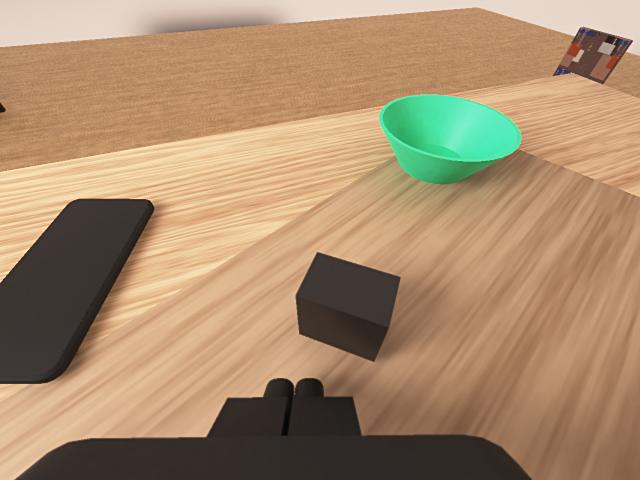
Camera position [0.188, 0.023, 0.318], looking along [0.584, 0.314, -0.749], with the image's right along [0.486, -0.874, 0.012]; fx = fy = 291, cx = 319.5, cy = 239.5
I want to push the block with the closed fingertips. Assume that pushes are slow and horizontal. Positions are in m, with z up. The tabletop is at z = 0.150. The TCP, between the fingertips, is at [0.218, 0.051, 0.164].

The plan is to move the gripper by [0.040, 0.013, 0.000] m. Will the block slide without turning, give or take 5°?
No.

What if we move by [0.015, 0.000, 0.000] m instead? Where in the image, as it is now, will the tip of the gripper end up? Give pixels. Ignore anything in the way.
[310, 360]
